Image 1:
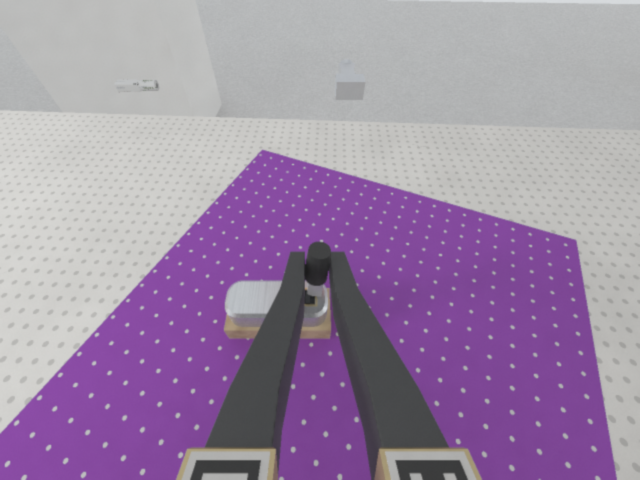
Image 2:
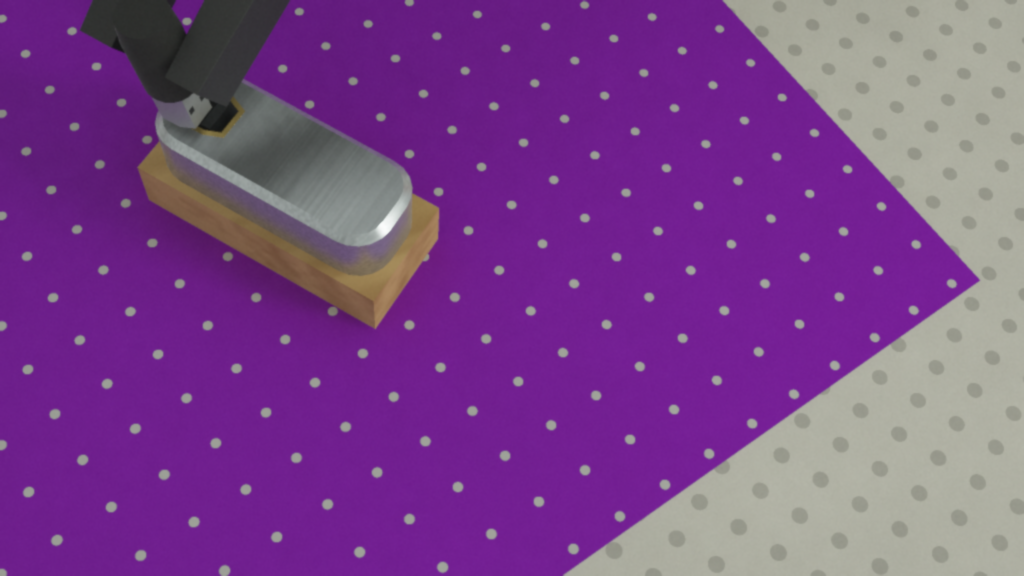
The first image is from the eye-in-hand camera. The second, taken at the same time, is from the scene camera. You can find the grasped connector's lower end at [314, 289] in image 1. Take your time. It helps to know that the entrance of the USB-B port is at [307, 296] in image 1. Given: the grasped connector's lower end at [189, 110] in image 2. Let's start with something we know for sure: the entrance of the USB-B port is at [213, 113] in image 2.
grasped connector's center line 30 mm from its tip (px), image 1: [319, 254]
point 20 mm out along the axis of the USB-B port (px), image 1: [307, 278]
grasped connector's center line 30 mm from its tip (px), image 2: [147, 25]
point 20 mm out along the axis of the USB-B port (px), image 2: [199, 55]
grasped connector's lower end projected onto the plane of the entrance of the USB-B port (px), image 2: [190, 116]
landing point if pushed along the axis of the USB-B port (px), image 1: [314, 291]
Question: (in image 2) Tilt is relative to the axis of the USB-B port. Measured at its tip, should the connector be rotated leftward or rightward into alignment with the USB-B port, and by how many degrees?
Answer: Leftward, 6°
